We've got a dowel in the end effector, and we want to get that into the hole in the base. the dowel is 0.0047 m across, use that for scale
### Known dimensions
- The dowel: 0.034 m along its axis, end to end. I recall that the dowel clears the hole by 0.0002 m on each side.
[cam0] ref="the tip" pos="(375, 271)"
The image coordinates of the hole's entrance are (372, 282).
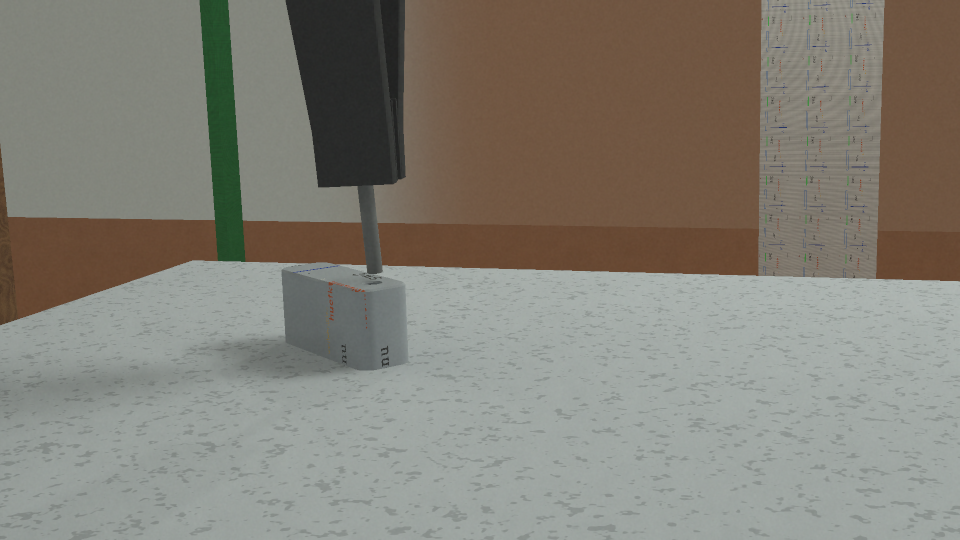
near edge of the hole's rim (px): (372, 284)
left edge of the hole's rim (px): (363, 283)
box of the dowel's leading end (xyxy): [367, 269, 382, 274]
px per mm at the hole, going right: 3.4
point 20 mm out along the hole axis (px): (369, 215)
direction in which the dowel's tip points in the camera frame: [0.08, 0.96, 0.28]
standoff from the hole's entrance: 2.3 mm
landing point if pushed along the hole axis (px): (375, 279)
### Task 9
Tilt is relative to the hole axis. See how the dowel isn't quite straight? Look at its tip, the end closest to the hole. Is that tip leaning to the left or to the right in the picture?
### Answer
Right
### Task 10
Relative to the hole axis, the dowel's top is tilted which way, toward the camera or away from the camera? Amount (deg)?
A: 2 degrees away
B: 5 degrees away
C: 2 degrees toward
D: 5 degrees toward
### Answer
D
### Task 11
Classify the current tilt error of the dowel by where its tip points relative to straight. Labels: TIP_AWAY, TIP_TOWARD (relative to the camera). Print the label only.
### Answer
TIP_AWAY
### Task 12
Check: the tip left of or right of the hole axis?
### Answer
right
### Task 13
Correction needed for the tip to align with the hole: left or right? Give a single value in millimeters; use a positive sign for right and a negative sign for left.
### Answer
-1.0
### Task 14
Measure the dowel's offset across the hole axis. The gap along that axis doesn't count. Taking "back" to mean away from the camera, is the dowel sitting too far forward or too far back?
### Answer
too far back
